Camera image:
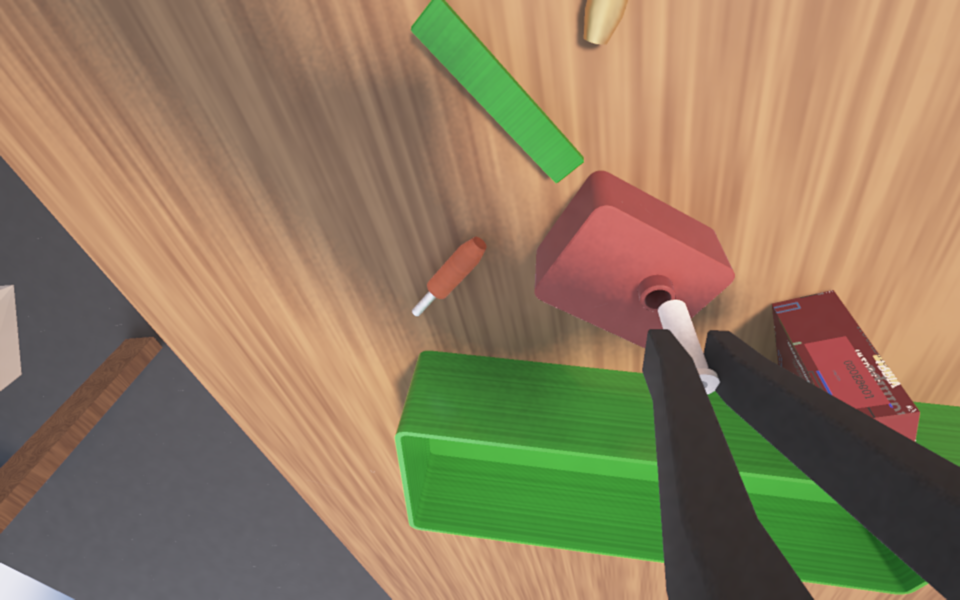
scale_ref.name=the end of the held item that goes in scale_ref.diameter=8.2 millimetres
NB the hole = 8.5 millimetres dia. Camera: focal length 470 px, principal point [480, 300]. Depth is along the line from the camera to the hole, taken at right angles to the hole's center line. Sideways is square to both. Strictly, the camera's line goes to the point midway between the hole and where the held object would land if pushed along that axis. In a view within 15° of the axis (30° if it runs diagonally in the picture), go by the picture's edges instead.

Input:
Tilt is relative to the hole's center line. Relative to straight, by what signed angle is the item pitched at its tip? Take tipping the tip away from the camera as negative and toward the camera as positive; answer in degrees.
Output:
+8°
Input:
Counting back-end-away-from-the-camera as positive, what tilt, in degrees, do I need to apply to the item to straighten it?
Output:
-8 degrees
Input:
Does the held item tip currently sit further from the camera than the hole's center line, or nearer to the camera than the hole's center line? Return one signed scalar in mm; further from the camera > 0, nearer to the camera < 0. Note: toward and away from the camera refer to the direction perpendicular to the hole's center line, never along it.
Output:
-2
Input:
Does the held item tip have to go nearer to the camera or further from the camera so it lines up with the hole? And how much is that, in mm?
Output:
2 mm further
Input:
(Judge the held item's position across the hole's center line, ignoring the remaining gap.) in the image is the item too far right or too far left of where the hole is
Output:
too far right
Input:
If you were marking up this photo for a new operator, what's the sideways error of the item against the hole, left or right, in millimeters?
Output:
Right, 3 mm
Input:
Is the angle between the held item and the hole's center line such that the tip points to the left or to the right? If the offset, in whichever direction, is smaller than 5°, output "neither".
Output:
neither
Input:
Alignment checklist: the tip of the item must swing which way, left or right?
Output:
right
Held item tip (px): [671, 309]
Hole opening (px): [658, 299]
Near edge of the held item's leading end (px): [669, 300]
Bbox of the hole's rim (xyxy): [644, 289, 671, 309]
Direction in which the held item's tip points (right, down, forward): [0.03, -0.73, 0.68]
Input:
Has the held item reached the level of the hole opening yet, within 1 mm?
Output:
No
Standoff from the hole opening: 8 mm
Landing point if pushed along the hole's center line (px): [667, 293]
